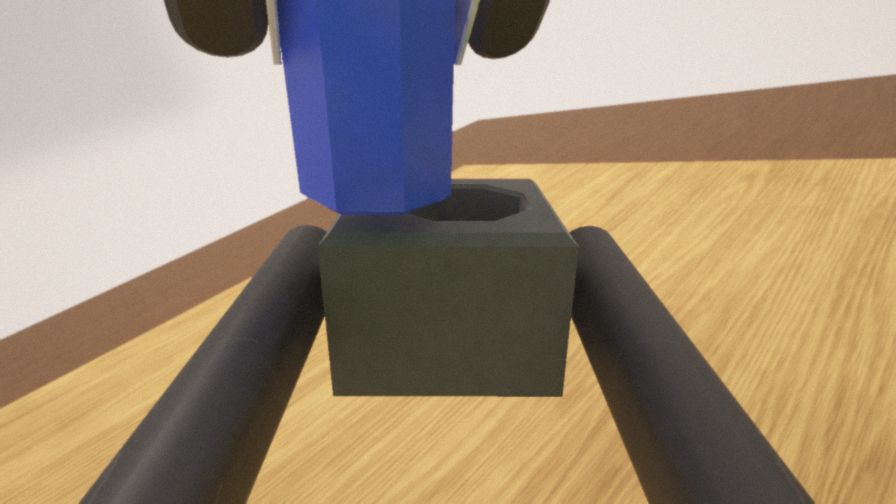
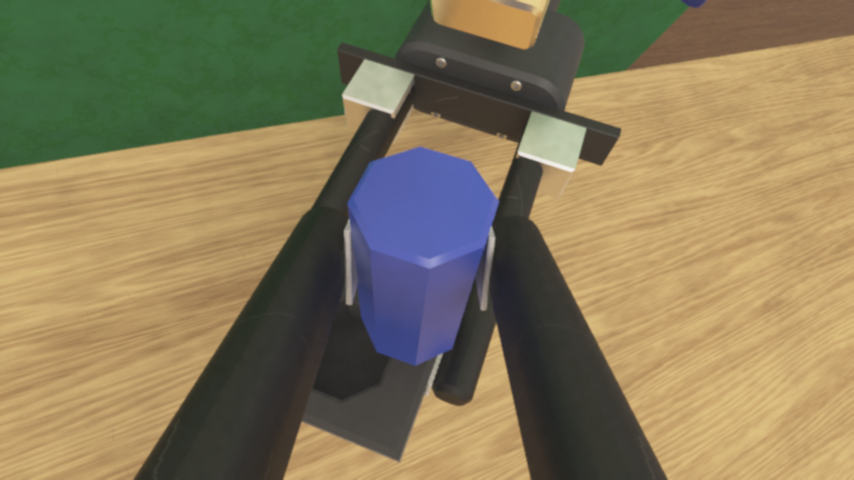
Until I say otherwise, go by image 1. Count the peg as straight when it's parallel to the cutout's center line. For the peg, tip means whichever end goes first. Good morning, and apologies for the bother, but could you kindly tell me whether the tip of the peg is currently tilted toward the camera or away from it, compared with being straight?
Away
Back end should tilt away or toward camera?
away
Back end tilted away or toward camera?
toward
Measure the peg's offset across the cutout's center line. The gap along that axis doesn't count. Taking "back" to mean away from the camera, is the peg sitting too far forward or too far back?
too far forward
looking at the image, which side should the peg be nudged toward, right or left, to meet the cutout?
right
